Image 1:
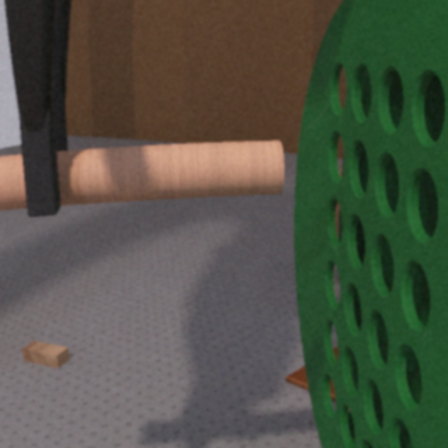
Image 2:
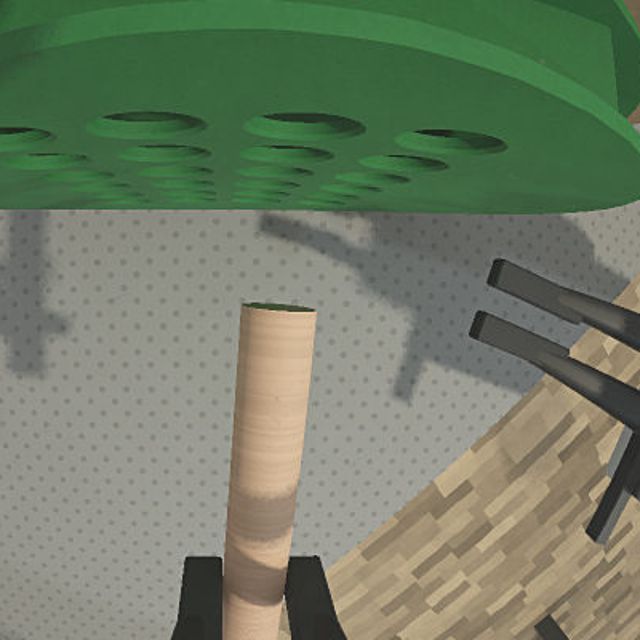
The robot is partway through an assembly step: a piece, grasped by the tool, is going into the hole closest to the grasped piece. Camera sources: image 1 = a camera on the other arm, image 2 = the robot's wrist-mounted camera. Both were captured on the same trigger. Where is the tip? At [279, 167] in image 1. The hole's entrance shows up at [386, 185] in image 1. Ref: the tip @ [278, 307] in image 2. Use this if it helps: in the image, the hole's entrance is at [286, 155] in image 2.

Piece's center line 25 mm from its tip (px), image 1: [179, 171]
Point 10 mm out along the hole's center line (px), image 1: [350, 186]
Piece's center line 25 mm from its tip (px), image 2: [267, 440]
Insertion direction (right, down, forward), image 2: [0.01, -0.95, -0.30]
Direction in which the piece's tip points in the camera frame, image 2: [0.06, -0.95, -0.30]
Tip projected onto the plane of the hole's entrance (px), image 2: [281, 149]
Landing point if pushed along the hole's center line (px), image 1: [384, 164]

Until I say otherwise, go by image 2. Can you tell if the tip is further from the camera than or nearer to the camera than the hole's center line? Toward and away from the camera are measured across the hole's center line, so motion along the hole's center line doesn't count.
Nearer

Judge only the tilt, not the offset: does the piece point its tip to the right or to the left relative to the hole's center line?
Right

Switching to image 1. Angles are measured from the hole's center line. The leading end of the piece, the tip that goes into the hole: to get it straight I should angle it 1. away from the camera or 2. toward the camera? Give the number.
1

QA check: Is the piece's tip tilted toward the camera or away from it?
The tip is tilted 3° toward the camera.
